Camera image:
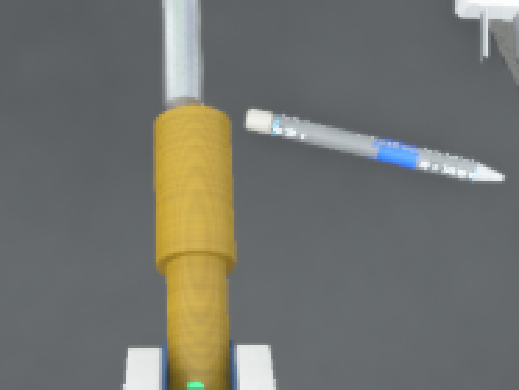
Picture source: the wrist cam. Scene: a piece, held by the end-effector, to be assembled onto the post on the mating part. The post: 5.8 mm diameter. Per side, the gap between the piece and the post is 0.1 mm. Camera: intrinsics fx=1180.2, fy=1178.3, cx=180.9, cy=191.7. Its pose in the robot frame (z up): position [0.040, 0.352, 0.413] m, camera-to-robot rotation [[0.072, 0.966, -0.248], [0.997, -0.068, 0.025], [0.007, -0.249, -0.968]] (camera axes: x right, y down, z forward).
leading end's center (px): (192, 122)
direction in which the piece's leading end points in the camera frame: [-0.02, -0.90, 0.44]
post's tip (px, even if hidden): (183, 112)
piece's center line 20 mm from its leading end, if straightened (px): (195, 249)
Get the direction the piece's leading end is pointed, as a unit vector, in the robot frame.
[-0.98, 0.05, -0.20]
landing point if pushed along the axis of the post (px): (192, 115)
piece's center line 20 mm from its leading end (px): (195, 246)
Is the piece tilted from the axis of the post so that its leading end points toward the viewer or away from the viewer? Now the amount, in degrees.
away, 3 deg
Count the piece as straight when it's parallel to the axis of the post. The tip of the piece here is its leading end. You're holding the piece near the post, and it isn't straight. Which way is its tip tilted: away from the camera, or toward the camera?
away
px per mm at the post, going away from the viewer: 3.0
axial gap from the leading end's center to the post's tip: 1 mm
